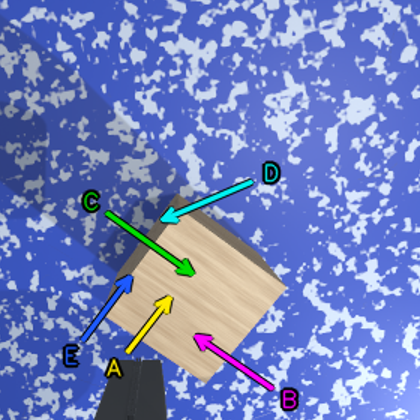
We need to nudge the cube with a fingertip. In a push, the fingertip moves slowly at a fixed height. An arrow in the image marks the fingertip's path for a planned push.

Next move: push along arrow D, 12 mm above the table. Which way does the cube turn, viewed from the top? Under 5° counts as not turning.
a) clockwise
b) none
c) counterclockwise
c
